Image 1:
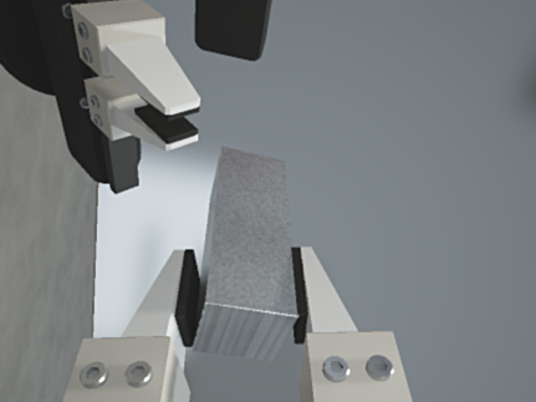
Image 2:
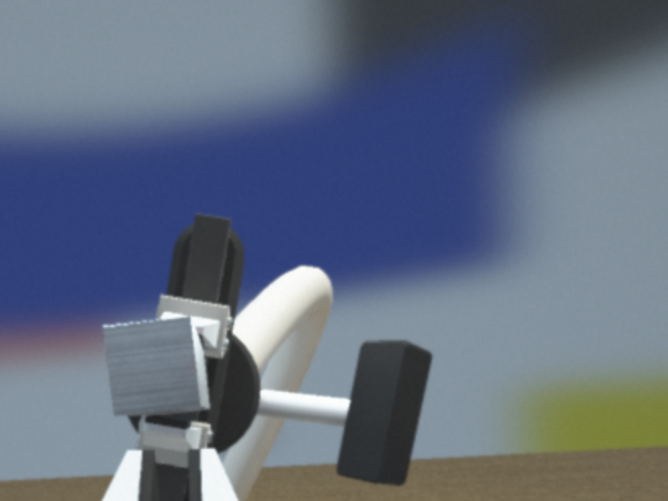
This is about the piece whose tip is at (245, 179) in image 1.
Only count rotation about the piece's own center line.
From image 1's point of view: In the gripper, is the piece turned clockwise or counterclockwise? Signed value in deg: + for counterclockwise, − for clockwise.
-16.2

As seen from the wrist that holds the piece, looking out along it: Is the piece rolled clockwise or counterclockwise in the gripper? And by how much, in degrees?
Clockwise, 16.2°
